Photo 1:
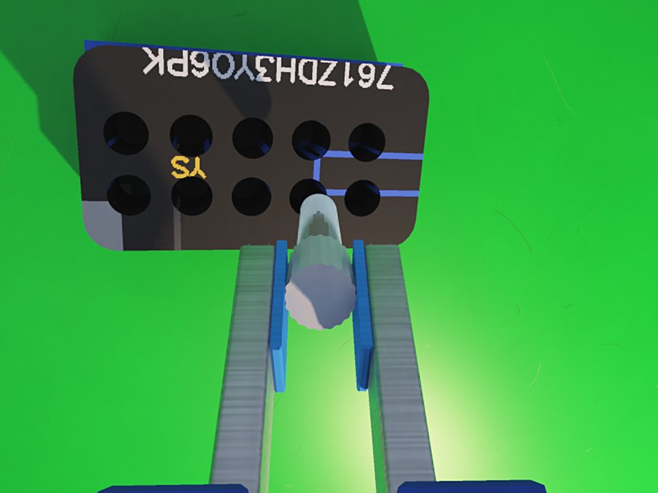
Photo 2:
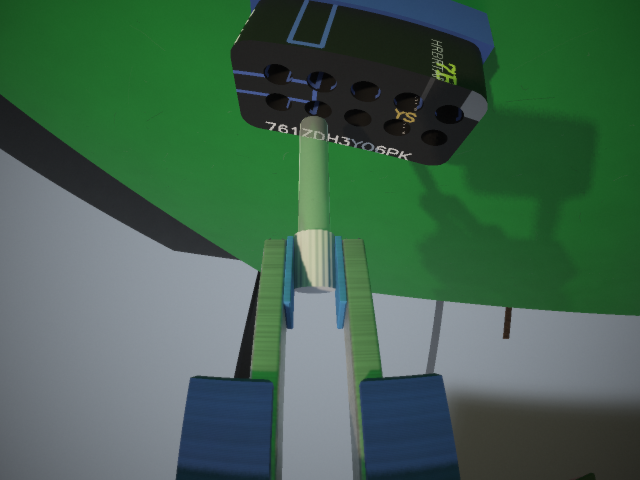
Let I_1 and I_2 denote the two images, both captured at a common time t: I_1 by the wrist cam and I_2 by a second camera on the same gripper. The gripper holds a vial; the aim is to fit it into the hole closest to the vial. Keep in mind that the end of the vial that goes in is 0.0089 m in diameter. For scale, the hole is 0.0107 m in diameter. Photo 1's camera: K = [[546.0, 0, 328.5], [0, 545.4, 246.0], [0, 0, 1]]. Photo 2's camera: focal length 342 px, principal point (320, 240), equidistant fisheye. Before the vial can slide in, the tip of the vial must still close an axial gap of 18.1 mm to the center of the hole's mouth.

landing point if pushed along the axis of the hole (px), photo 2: (324, 84)

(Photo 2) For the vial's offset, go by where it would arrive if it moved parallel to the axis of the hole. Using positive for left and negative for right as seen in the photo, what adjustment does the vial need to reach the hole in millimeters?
+1.2 mm
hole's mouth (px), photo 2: (321, 82)
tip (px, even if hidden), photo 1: (318, 210)
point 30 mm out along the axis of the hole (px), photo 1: (334, 226)
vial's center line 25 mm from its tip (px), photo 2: (314, 192)
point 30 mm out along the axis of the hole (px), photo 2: (302, 152)

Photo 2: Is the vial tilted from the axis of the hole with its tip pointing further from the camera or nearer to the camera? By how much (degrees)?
2.4° further

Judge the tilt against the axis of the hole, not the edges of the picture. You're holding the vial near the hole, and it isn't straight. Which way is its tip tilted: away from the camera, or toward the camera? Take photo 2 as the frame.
away
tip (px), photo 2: (313, 123)
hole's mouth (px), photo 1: (308, 197)

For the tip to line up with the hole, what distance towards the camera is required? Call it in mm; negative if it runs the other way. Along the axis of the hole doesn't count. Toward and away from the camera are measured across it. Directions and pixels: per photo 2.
0.5
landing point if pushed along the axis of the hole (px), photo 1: (304, 195)

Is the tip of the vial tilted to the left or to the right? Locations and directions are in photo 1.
The tip is tilted to the right.

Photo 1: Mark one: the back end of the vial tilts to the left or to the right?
left
